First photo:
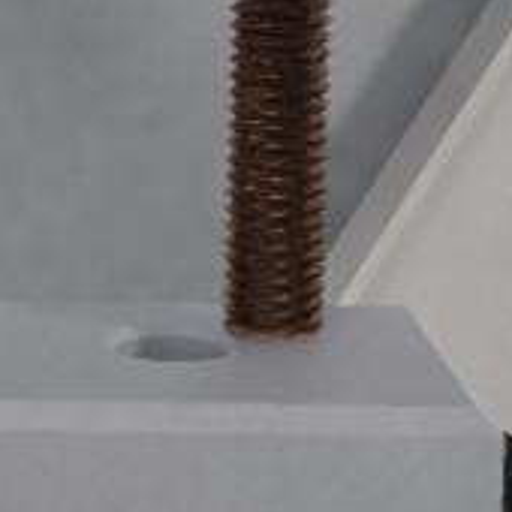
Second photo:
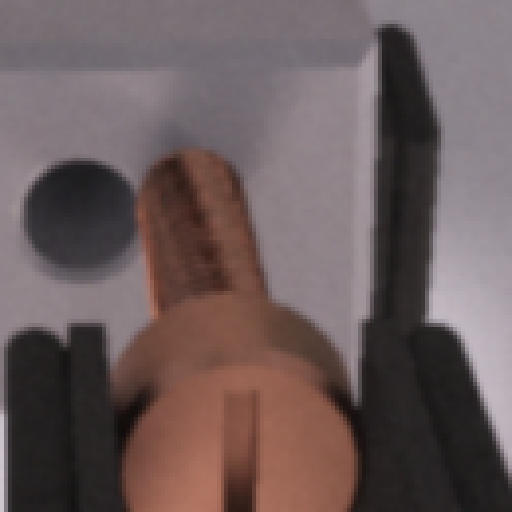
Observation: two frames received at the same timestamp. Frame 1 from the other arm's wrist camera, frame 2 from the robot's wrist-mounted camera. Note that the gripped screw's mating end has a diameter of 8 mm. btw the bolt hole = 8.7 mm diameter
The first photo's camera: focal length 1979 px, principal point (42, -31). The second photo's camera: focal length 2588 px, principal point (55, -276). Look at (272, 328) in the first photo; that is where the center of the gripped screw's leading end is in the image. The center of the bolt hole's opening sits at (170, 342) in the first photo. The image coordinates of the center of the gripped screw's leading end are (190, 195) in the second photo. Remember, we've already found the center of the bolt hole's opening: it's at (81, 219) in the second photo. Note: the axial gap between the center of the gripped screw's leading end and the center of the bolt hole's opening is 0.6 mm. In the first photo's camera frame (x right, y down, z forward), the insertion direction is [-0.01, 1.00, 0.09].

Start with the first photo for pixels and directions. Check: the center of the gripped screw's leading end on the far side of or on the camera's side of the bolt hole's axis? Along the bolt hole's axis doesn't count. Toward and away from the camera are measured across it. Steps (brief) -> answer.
The first photo: tip at (272, 328), bolt hole at (170, 342)
The second photo: tip at (190, 195), bolt hole at (81, 219)
Let g be the gap along the axis, d the offset away from the first photo's camera, and s the offset to the right in the first photo
s ≈ 7.6 mm
In the first photo it looks 1.3 mm out along the axis: 0.96 g + 0.27 d - 0.01 s = 1.3
In the second photo it looks -1.1 mm out along the axis: 0.43 g - 0.89 d + 0.15 s = -1.1
Solving: g = 0.6 mm, d = 2.8 mm
Answer: Far side
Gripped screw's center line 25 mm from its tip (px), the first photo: (281, 4)
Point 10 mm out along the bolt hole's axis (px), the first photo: (173, 212)
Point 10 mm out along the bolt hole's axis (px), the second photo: (86, 282)
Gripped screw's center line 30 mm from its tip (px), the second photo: (227, 404)
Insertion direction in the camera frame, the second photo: [-0.02, -0.25, 0.97]
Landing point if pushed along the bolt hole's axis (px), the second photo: (190, 192)
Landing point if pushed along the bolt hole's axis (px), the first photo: (271, 336)
